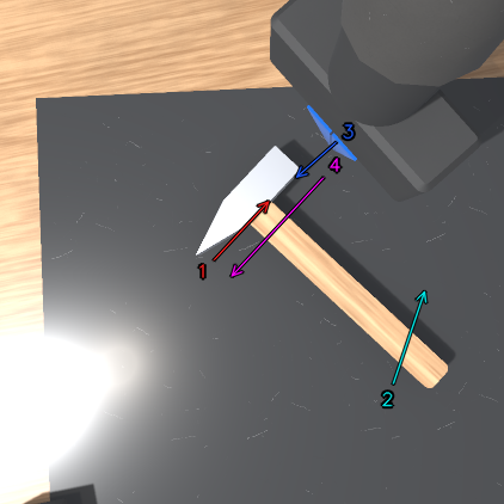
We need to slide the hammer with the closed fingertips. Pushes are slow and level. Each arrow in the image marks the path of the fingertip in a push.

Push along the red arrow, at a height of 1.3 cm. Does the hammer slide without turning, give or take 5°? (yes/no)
yes
